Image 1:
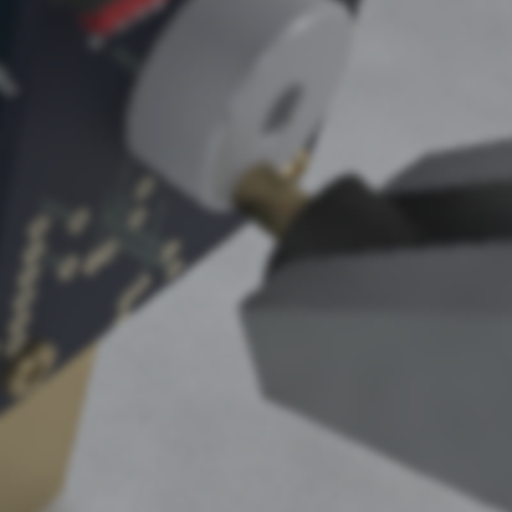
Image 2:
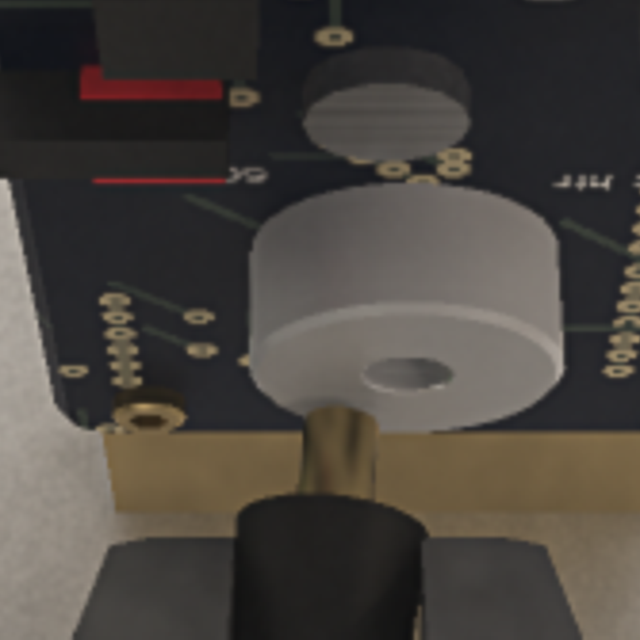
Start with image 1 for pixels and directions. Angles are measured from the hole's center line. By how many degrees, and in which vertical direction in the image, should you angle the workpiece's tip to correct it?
3° down

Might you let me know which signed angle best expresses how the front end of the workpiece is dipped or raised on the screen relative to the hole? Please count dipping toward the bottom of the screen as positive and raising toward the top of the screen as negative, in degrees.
-3°

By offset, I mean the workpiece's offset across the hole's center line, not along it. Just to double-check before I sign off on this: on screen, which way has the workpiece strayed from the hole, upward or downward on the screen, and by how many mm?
Downward, 4.9 mm

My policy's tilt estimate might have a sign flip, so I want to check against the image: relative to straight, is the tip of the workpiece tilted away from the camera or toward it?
The tip is tilted away from the camera.
